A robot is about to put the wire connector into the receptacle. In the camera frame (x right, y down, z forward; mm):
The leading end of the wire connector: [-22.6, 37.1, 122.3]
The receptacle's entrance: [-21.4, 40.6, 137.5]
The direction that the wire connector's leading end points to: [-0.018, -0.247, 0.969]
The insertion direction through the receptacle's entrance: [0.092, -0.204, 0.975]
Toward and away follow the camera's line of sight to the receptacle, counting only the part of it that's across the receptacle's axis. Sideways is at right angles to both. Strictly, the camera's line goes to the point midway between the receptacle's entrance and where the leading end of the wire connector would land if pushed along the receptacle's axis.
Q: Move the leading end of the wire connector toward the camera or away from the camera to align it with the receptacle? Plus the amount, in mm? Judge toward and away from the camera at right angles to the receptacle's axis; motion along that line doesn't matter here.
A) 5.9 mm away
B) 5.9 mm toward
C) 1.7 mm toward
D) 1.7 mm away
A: A
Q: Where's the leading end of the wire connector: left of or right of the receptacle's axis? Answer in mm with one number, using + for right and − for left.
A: -2.8
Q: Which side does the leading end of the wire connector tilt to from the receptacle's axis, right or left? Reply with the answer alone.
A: Left
